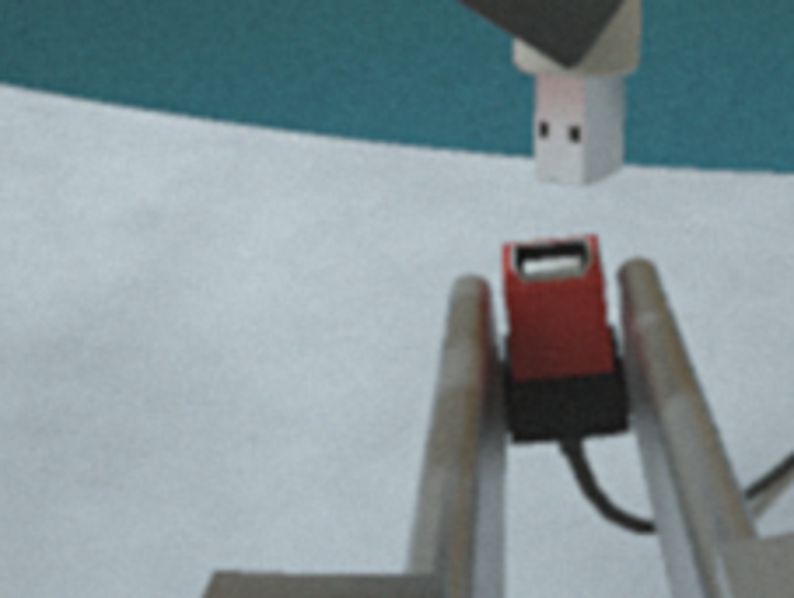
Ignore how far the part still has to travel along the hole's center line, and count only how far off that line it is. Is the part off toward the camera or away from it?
toward
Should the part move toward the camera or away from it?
away
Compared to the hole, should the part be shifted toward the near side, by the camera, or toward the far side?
Toward the far side, 1.6 mm.
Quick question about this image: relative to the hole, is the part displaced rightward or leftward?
It's displaced rightward.
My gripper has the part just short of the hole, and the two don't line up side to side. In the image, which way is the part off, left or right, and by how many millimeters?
Right, 3.4 mm
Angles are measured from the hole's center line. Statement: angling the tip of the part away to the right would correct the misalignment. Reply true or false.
true
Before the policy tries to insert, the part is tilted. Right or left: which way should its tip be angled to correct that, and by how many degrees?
Right, 6 degrees
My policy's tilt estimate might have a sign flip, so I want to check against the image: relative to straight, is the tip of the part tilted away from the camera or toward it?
The tip is tilted toward the camera.
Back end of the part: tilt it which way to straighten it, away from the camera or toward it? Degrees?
Toward the camera, 8°
